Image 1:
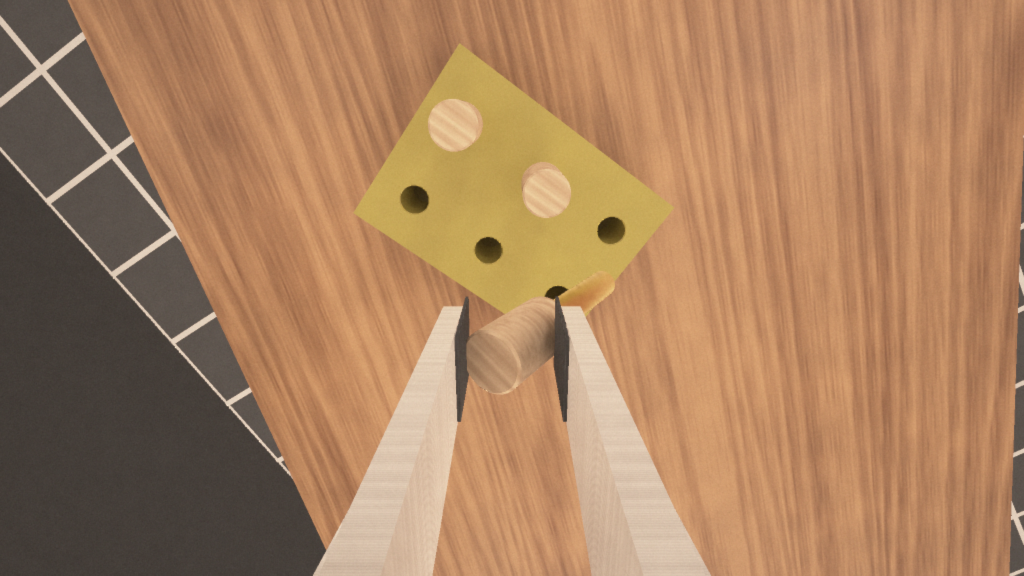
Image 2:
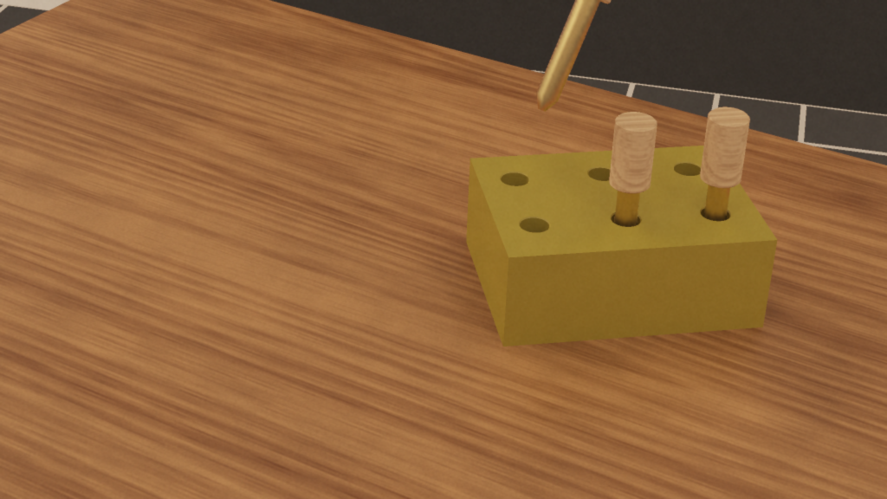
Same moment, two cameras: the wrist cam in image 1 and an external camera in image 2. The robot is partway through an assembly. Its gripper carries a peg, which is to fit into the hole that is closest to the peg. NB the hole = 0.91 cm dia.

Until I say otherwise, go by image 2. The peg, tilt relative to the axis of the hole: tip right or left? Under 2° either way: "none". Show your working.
Tip at (541, 110)
30 mm back along its center line: (580, 17)
If it were straight, that would be at (548, 17)
The difference has a component of 33.1 px right
At about 3.4 px/mm, that's 33.1 / 3.4 = 9.7 mm
Its tail end leans asin(9.7 / 30) = 19° that way, so its tip points left
Answer: Left

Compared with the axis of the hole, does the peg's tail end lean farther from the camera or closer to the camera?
Farther

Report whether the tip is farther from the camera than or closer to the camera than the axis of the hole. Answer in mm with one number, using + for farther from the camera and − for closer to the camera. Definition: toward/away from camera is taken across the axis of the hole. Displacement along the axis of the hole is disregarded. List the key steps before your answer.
Image 2: tip at (541, 110), hole at (534, 224)
Image 1: tip at (608, 279), hole at (611, 230)
Let g be the gap along the axis, d the offset away from image 2's camera, and s the offset to the right in image 2
s ≈ -0.4 mm
In image 2 it looks 34.4 mm out along the axis: 0.86 g + 0.51 d = 34.4
In image 1 it looks -9.0 mm across the axis (right is positive): -1.0 d + 0.03 s = -9.0
Solving: g = 34.7 mm, d = 9.0 mm
Answer: 9.0

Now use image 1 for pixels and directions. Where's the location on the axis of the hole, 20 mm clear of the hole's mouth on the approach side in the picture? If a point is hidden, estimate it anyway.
(623, 245)

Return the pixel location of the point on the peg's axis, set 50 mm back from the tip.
(513, 346)

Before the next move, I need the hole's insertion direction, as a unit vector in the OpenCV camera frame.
[0.00, -0.31, 0.95]

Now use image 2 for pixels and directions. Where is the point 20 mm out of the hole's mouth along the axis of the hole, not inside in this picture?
(538, 167)

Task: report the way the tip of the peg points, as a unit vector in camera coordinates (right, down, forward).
[-0.38, 0.91, 0.13]

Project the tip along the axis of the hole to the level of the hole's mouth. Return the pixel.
(534, 209)

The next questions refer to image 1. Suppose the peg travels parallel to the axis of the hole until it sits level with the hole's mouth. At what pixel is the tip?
(590, 248)

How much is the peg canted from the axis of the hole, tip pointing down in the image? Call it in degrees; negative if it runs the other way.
0

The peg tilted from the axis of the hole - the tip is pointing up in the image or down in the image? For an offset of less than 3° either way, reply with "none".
none
